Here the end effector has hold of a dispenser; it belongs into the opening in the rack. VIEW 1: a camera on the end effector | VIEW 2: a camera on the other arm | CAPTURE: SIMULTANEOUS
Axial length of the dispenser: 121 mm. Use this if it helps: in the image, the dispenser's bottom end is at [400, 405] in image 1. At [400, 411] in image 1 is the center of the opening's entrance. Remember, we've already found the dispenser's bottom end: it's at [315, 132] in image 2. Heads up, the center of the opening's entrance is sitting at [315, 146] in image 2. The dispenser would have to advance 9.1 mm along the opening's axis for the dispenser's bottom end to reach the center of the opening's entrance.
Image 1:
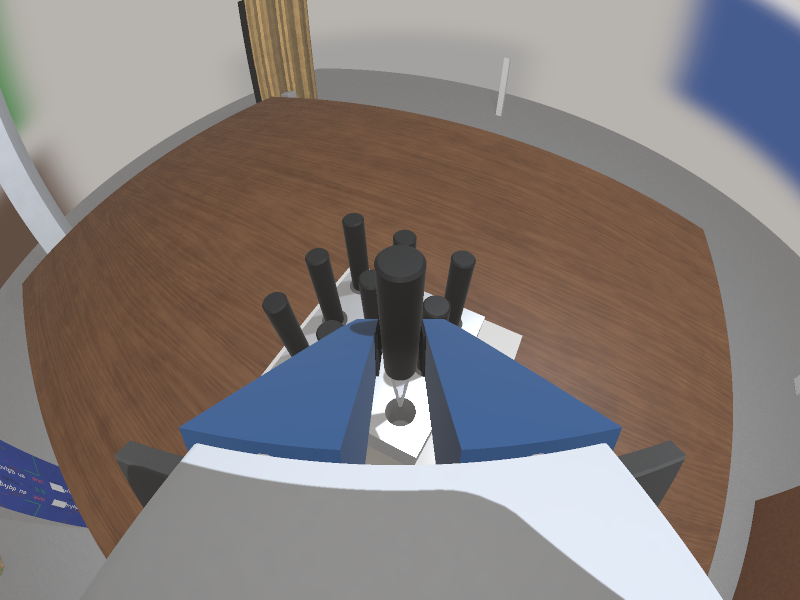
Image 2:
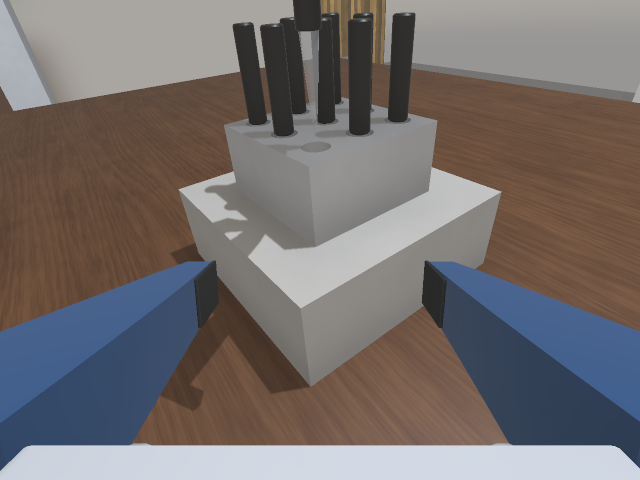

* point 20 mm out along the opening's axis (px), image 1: [400, 401]
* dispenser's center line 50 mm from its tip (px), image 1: [400, 371]
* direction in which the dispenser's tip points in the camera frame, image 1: [0.00, 0.60, 0.80]
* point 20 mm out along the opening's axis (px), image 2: [313, 114]
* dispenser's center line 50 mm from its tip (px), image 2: [309, 40]
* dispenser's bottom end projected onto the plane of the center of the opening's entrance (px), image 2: [316, 146]
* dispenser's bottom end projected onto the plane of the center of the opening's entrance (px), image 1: [400, 409]
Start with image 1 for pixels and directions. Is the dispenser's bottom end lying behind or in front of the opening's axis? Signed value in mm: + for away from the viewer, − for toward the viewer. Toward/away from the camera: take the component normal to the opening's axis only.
1
